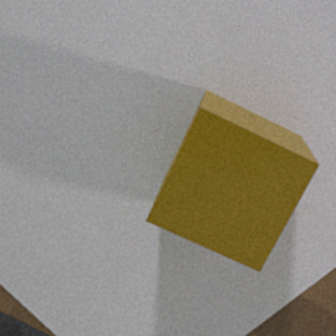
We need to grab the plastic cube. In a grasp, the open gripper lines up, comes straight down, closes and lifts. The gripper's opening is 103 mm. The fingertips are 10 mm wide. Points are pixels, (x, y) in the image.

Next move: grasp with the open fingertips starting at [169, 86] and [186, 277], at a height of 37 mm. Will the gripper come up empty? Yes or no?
Yes
